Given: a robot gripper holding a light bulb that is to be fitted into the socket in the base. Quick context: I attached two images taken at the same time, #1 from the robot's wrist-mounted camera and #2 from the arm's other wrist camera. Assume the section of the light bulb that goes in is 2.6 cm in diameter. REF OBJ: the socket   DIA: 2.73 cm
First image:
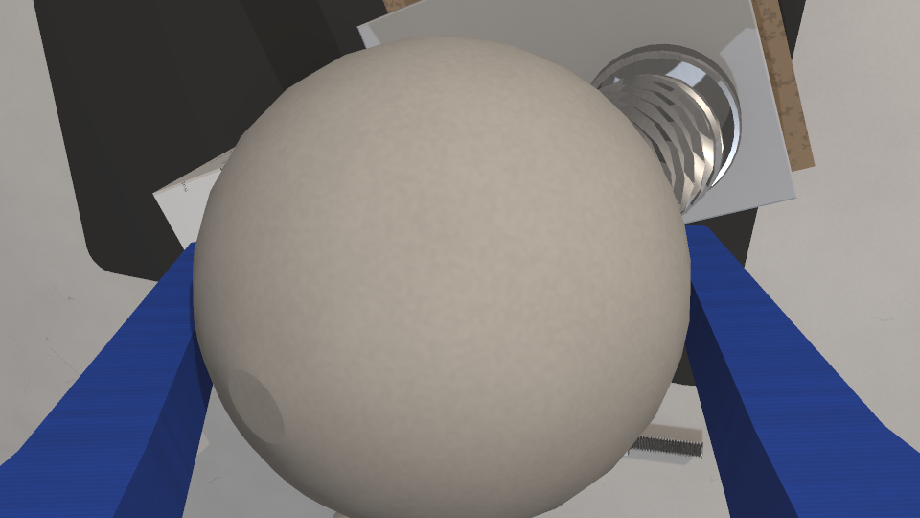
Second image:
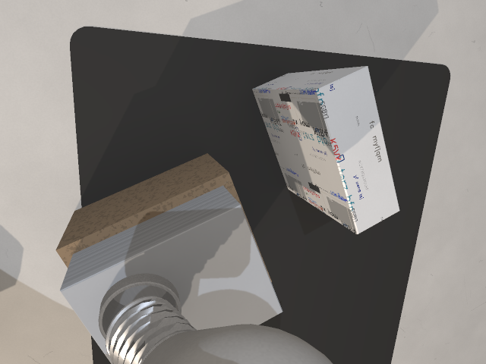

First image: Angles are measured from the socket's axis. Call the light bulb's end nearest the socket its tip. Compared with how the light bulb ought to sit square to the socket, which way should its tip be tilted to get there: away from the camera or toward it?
Away from the camera

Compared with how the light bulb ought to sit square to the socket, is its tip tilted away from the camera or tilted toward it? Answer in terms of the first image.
Toward it

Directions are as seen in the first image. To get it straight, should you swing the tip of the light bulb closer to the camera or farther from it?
farther

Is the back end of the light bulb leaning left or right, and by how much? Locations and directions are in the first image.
Left, 21°
